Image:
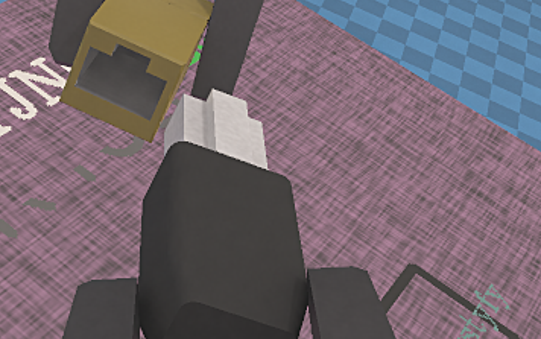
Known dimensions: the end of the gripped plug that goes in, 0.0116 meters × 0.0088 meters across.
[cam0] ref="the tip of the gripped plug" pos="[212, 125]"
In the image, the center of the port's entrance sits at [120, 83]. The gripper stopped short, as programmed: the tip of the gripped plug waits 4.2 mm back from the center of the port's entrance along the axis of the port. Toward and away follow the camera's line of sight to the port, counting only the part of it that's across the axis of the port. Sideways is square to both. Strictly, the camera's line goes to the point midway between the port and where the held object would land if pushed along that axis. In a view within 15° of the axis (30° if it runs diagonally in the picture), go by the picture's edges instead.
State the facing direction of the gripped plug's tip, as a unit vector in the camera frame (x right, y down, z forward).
[-0.02, -0.41, 0.91]
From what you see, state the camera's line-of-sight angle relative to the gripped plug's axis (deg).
33
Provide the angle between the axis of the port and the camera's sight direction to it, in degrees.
30
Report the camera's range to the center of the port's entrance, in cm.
15.1 cm
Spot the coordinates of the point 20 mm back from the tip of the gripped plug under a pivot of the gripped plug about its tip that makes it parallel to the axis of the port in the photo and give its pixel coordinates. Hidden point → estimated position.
[181, 204]
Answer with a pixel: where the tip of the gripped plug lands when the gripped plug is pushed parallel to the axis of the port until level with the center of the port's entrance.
[218, 111]
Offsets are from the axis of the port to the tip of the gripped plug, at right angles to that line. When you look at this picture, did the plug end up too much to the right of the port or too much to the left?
right
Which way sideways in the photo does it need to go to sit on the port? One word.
left
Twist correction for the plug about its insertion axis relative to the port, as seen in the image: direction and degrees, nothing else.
counterclockwise 2°
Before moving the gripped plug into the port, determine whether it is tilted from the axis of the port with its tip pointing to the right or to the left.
left
